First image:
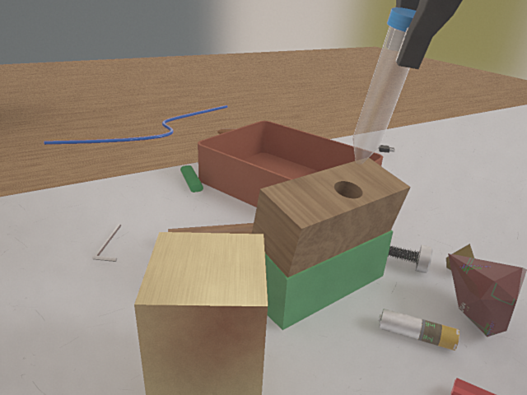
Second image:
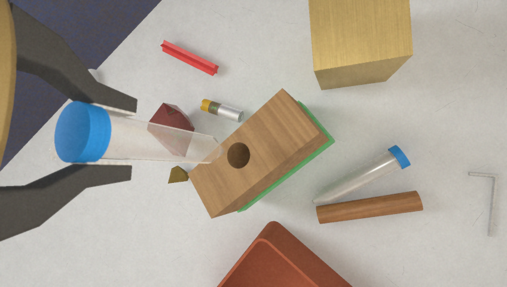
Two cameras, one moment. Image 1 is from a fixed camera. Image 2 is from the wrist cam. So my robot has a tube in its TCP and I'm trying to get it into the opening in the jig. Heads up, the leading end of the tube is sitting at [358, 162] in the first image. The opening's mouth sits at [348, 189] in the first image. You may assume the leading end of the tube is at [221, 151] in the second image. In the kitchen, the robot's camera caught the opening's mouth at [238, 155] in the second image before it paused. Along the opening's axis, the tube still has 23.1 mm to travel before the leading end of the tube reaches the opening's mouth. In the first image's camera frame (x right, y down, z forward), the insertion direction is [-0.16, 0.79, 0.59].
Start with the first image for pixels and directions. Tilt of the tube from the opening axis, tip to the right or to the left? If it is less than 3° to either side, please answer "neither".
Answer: neither
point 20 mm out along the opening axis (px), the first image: [356, 165]
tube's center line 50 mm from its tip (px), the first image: [384, 90]
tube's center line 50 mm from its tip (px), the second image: [165, 143]
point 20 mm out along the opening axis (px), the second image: [224, 153]
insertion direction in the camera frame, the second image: [0.44, 0.11, 0.89]
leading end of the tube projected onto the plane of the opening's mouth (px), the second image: [238, 153]
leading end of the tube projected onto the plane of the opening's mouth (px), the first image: [349, 191]
